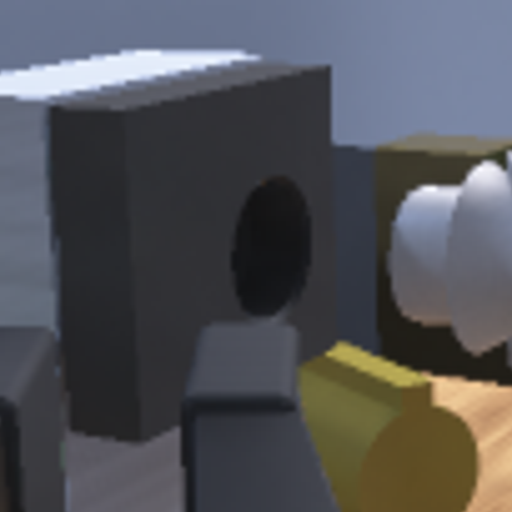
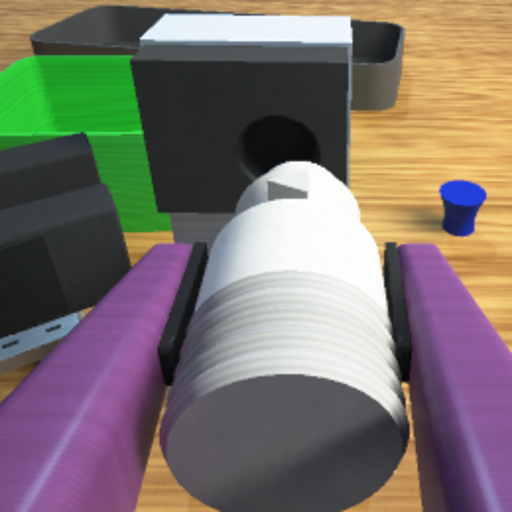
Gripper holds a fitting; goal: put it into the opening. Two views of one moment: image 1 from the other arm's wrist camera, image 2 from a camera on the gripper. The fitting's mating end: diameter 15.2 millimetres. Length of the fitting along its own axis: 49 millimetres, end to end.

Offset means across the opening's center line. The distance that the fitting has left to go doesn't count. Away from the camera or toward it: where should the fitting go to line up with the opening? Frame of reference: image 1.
Toward it

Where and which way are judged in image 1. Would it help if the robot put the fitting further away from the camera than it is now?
No

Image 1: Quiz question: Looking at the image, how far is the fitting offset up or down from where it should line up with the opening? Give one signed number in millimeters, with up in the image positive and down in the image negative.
+1.2 mm

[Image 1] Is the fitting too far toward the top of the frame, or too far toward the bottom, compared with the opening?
Too far toward the top

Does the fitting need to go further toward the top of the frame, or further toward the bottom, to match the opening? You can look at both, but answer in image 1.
Further toward the bottom
